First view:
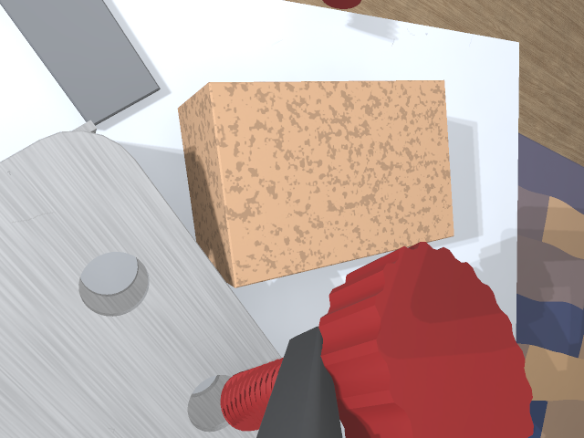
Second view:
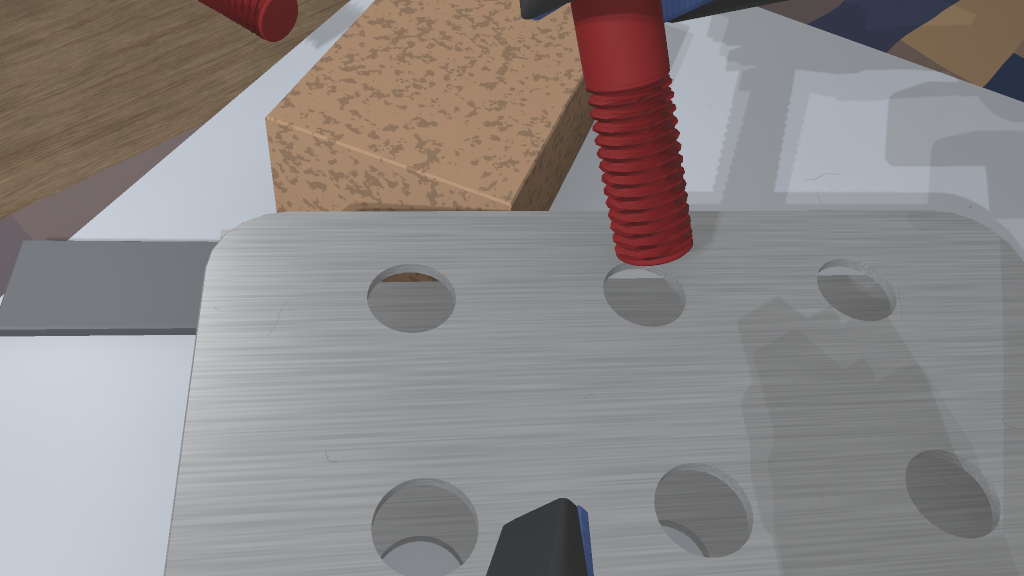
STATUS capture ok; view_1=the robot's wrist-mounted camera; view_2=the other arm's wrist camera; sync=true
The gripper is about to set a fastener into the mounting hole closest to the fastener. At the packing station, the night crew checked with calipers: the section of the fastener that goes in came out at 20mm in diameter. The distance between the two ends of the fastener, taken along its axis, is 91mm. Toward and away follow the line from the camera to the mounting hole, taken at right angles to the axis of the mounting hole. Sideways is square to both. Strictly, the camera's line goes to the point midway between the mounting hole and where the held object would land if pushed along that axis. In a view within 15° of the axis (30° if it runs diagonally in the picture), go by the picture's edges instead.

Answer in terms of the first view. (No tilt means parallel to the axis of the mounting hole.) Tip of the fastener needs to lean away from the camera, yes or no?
No

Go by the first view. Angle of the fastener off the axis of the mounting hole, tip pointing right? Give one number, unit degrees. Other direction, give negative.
-24

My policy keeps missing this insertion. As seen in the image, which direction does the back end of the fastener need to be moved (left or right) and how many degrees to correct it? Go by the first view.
Left, 24 degrees

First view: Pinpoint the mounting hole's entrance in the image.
(216, 403)

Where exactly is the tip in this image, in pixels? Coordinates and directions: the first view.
(244, 400)

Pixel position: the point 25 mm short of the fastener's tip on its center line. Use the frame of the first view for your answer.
(282, 392)

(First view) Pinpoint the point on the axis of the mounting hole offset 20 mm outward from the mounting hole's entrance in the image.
(234, 431)

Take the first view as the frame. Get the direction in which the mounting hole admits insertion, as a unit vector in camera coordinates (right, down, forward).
[-0.45, -0.06, 0.89]

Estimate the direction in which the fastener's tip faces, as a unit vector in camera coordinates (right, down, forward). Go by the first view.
[-0.57, 0.41, 0.71]

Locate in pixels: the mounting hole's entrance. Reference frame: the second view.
(644, 292)

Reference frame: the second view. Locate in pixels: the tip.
(654, 249)

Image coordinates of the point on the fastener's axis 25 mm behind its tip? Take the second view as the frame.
(639, 154)

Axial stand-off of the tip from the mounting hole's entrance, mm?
7.4 mm

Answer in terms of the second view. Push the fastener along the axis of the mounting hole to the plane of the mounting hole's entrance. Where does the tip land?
(647, 268)

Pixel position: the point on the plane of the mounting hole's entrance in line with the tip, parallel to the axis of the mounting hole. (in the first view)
(237, 392)
